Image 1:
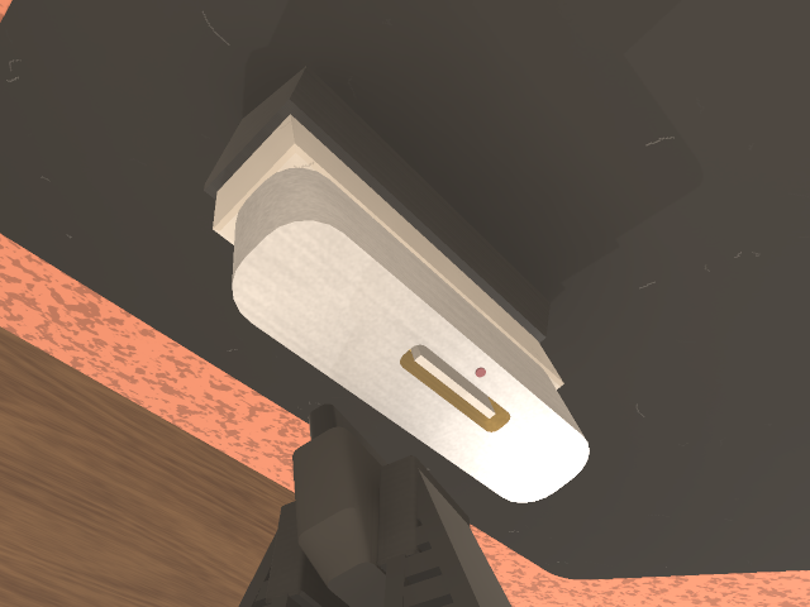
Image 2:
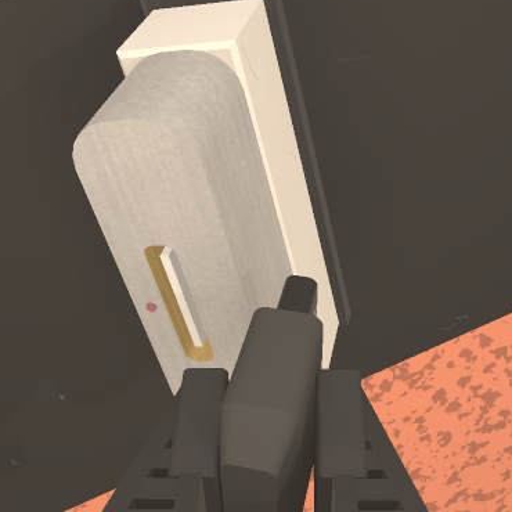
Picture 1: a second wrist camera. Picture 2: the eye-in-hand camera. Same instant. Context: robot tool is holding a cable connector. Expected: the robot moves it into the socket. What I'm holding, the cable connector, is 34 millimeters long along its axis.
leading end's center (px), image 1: (358, 451)
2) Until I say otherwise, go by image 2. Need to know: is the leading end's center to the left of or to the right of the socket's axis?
right
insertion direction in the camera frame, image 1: [-0.18, -0.51, 0.84]
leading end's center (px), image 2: (301, 333)
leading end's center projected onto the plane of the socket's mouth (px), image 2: (302, 329)
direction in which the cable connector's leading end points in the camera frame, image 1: [-0.18, -0.51, 0.84]
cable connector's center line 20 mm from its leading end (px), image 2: (274, 430)
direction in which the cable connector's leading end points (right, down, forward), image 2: [0.20, -0.58, 0.79]
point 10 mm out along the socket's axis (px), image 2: (161, 348)
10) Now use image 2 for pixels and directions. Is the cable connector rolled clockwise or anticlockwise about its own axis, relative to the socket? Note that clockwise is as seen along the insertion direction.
clockwise
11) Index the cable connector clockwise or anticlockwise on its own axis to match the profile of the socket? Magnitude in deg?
anticlockwise, 12°
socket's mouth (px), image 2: (180, 306)
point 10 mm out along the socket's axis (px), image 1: (471, 425)
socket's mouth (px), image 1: (457, 390)
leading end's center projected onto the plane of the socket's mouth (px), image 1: (357, 447)
